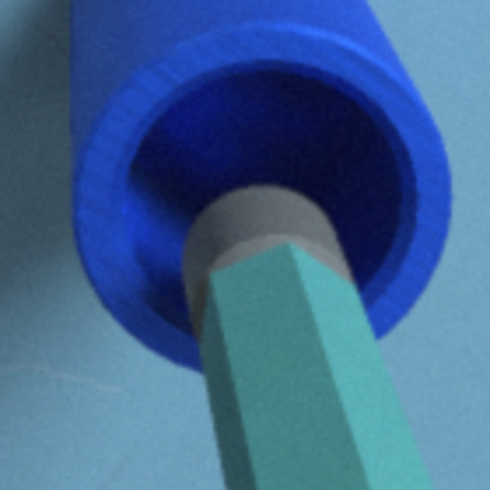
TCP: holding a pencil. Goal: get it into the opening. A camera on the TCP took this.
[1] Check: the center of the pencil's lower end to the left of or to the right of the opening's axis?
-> left

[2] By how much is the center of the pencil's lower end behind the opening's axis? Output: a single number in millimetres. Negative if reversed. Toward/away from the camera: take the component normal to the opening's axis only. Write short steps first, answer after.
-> Leading end at (258, 254), opening at (265, 208)
Gap along the axis ≈ 0.2 mm
Pushed straight in, it lands at (258, 253)
Its miss has a component of 41.6 px away from the viewer
Scale that way ≈ 15.21 px/mm
Offset = 41.6 / 15.21 = 2.7 mm
Final answer: 2.7
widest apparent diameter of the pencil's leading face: 123 px
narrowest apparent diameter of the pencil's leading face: 113 px
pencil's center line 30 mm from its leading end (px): (319, 467)
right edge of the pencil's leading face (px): (318, 239)
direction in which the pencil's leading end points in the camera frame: [-0.22, -0.32, 0.92]
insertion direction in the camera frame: [-0.20, -0.31, 0.93]
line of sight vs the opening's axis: 19°
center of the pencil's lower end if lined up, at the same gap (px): (266, 210)
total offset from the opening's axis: 2.9 mm
